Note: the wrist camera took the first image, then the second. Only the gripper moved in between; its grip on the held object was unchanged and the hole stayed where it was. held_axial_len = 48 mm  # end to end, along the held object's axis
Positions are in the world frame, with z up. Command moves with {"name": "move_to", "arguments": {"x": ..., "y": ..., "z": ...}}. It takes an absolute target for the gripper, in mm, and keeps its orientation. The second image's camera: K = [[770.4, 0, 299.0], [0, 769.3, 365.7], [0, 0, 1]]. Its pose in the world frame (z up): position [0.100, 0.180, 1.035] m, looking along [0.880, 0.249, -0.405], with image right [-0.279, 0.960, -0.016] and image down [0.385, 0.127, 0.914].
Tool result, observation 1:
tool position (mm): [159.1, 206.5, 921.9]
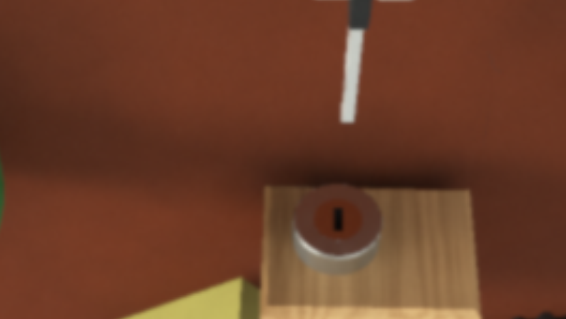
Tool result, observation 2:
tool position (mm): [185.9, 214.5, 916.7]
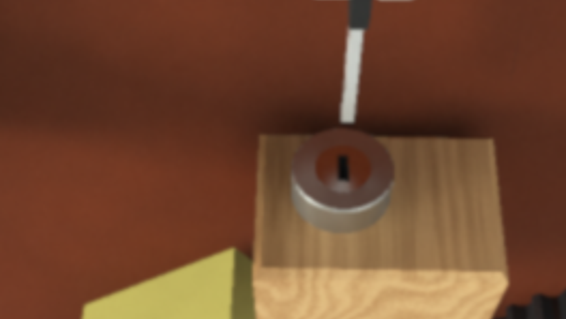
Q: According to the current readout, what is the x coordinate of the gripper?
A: 185.9
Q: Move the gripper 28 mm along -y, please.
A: {"name": "move_to", "arguments": {"x": 185.9, "y": 186.5, "z": 916.7}}
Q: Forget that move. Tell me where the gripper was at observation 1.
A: [159.1, 206.5, 921.9]
